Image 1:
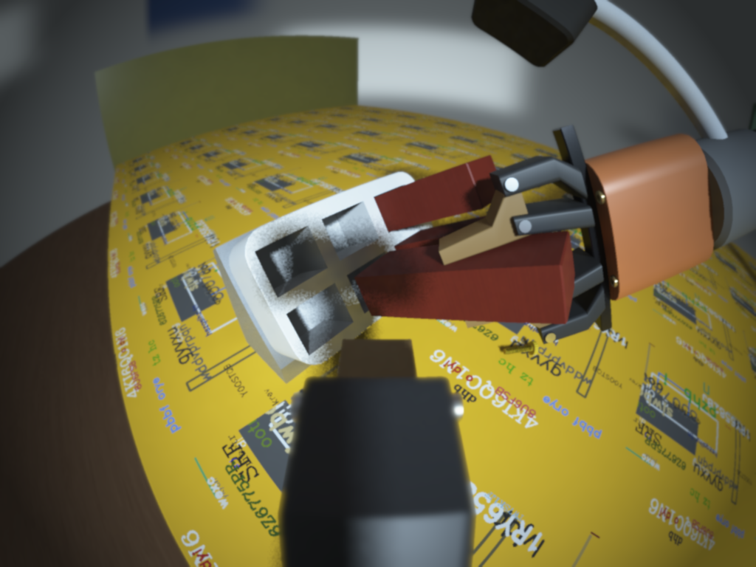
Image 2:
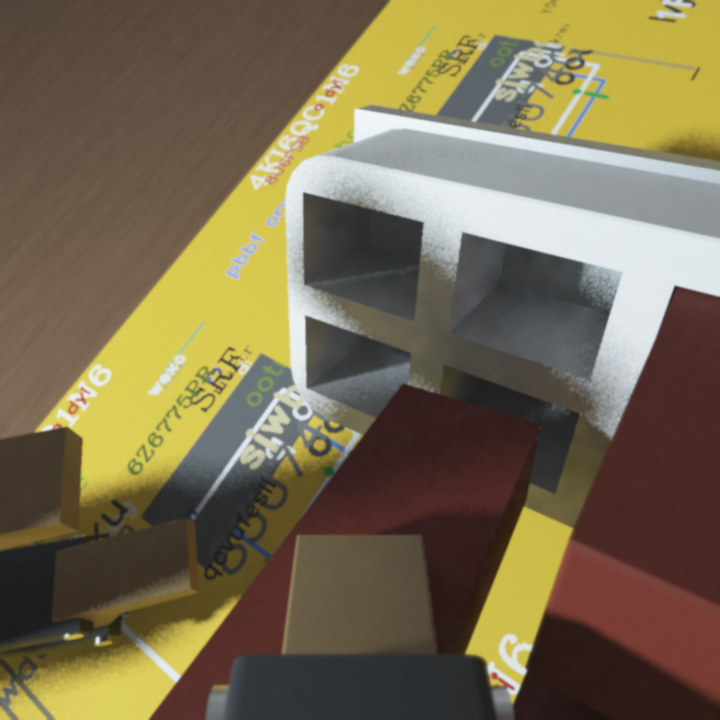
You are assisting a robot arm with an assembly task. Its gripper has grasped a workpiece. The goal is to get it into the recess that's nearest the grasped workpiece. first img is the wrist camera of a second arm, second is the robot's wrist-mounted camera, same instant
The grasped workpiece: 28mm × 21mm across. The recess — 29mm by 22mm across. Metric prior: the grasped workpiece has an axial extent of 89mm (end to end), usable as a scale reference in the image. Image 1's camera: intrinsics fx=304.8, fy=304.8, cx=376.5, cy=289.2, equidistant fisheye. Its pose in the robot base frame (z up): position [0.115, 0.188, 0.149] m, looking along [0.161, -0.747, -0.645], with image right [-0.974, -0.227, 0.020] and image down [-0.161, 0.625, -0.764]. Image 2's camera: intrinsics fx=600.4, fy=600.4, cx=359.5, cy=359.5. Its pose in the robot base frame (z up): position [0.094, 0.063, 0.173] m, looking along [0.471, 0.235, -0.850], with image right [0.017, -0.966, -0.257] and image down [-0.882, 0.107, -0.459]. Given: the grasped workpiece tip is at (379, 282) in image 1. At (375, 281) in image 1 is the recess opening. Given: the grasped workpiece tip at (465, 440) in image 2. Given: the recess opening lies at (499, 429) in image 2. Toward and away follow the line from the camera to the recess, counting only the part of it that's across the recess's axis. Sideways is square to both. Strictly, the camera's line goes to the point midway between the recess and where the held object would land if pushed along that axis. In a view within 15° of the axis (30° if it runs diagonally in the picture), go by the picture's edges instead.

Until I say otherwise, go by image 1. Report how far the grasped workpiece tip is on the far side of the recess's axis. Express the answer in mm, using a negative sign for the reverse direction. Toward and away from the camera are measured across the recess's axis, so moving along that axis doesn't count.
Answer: -4
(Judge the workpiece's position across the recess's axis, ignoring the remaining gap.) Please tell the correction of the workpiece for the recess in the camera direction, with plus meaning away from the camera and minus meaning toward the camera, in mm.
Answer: +4 mm
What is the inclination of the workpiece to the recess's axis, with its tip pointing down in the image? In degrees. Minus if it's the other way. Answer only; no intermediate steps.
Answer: -2
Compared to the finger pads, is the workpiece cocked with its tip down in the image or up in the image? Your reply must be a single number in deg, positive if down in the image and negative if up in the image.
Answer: -4
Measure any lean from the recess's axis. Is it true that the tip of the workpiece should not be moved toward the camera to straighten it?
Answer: Yes
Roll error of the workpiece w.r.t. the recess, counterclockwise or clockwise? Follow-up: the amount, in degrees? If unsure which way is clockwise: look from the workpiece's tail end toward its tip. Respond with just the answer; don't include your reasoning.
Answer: 2° counterclockwise
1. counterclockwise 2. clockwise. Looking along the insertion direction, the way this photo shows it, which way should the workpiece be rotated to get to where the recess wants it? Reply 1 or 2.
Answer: 2
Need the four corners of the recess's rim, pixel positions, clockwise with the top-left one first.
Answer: (346, 275), (384, 251), (399, 287), (364, 313)
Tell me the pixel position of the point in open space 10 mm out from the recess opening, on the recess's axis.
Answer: (387, 280)
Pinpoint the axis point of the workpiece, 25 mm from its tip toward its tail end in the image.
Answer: (420, 280)
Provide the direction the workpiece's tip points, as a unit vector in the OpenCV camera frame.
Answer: [-0.72, 0.02, 0.70]
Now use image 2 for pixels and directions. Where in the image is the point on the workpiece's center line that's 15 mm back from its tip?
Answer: (438, 490)
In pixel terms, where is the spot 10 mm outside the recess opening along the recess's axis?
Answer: (481, 456)
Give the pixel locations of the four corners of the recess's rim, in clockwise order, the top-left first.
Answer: (443, 364), (580, 413), (555, 494), (433, 442)
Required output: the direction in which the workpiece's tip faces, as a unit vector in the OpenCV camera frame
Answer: [0.47, -0.53, 0.70]
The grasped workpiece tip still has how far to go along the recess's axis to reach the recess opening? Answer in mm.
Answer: 9 mm
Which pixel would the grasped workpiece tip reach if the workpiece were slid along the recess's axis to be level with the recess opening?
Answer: (482, 418)
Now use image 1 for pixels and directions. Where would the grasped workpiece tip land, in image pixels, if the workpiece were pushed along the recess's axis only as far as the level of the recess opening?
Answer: (368, 283)
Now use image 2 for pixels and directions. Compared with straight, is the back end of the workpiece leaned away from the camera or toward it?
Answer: Away from the camera
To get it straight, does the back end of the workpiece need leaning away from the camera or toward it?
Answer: Toward the camera
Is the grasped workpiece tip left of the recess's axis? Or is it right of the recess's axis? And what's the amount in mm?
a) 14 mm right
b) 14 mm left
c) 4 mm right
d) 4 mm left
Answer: d
